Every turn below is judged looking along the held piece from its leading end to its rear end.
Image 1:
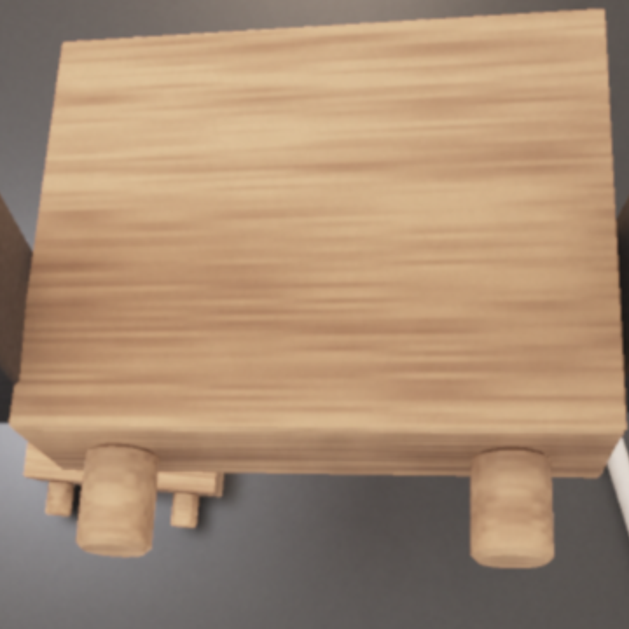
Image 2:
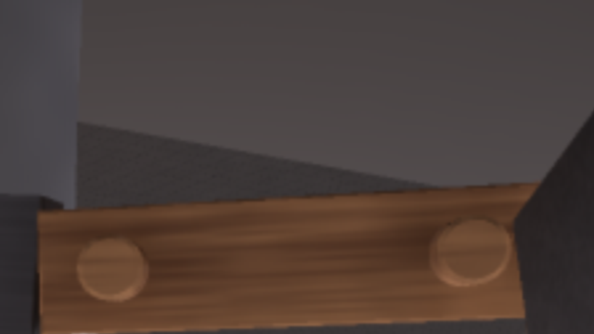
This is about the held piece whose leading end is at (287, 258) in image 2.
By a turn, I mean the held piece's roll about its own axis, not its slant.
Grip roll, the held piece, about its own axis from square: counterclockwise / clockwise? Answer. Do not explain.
Counterclockwise
